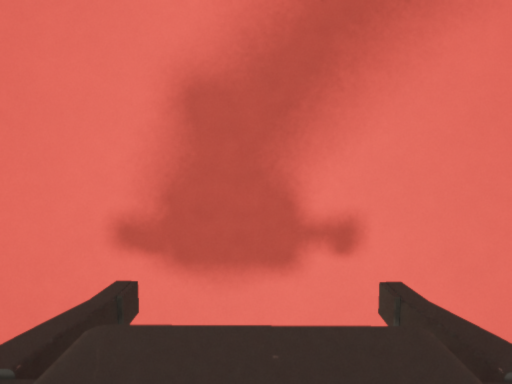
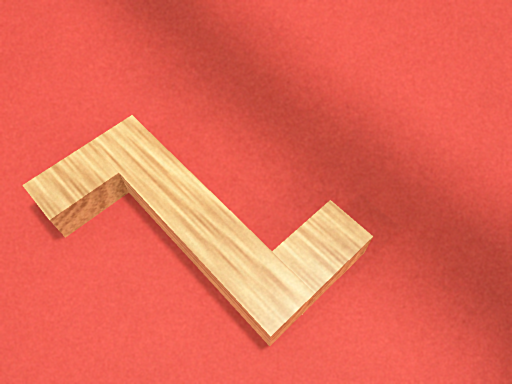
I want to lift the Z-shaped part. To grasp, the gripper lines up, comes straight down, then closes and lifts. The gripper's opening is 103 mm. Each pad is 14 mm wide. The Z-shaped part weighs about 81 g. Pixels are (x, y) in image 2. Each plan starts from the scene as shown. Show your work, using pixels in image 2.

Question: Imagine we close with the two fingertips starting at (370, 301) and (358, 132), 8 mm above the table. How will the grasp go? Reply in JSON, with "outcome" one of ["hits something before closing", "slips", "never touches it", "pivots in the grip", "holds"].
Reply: Way in: clear.
The fingers overlap it by 13 mm from their tips.
They meet a corner or a slope.
That's too steep for friction to hold.
Answer: {"outcome": "slips"}

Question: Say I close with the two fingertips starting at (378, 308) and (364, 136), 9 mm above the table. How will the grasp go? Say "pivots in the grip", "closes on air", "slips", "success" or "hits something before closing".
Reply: Way in: clear.
The fingers overlap it by 12 mm from their tips.
They meet a corner or a slope.
That's too steep for friction to hold.
Answer: slips
